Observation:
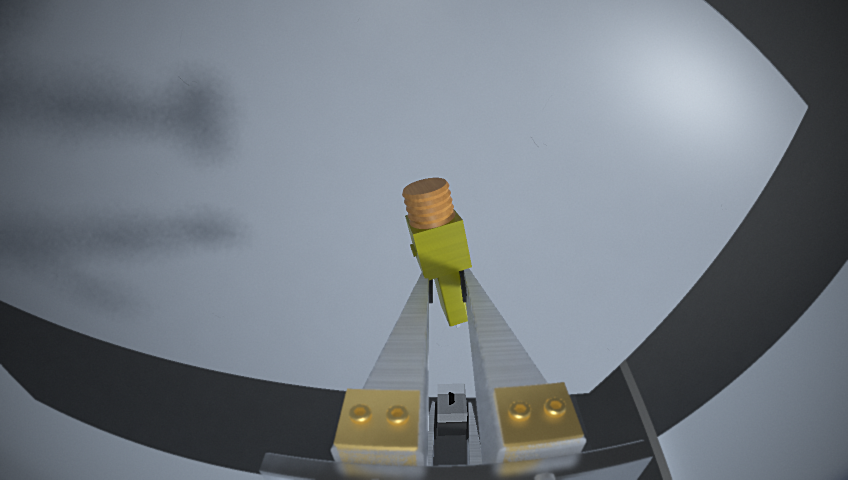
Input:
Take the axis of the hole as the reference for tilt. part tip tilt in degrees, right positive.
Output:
11
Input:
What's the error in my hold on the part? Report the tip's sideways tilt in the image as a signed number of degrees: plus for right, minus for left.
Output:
11°
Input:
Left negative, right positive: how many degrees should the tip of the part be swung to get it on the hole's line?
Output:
-11°
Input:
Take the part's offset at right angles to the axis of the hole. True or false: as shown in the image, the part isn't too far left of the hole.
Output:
True
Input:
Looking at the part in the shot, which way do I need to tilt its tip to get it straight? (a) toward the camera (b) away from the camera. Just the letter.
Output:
a
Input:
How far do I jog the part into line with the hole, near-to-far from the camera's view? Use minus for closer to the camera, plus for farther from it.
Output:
+2 mm
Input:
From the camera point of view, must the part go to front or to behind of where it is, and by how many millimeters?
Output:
To behind, 2 mm
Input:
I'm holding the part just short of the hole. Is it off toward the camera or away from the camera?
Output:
It's off toward the camera.
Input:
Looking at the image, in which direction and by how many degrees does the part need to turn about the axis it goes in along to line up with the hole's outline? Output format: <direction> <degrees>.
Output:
clockwise 12
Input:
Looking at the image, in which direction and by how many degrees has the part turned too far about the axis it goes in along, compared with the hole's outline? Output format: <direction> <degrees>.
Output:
counterclockwise 12
